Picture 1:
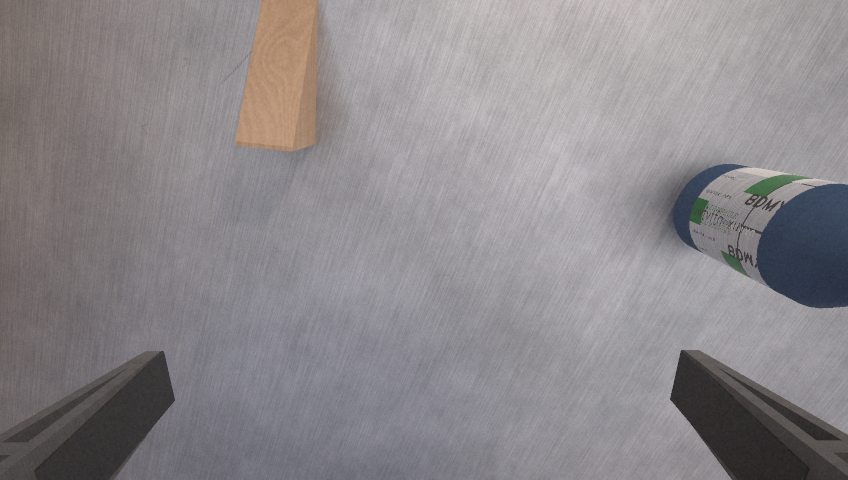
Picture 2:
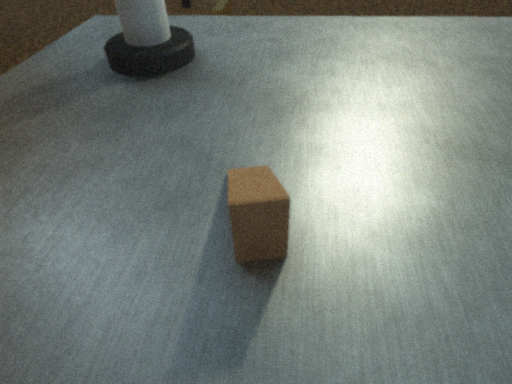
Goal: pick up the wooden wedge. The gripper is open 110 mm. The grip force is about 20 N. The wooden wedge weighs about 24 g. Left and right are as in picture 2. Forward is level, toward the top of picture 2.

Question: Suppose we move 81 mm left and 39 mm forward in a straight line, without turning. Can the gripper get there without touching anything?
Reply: Yes.
